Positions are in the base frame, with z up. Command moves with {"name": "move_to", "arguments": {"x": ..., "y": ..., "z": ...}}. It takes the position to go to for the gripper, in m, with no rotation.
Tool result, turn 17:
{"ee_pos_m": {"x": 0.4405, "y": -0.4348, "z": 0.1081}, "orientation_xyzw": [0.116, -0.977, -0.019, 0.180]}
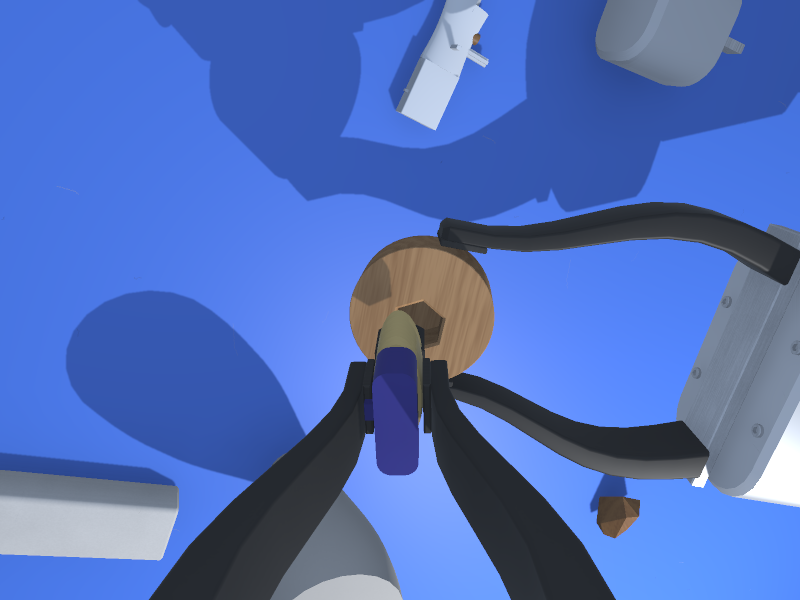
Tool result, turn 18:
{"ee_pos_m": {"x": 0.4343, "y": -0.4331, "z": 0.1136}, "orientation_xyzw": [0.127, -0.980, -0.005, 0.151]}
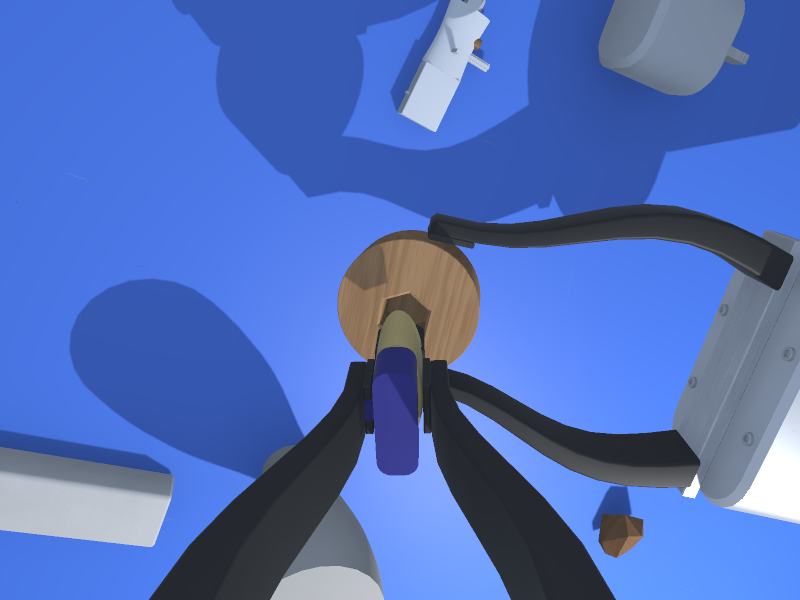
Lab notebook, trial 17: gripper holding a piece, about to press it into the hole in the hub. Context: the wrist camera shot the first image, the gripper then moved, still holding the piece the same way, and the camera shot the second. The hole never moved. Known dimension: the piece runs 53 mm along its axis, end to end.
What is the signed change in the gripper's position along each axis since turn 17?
{"x": -0.0062, "y": 0.0017, "z": 0.0055}
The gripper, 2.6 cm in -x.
{"name": "move_to", "arguments": {"x": 0.4083, "y": -0.4331, "z": 0.1136}}
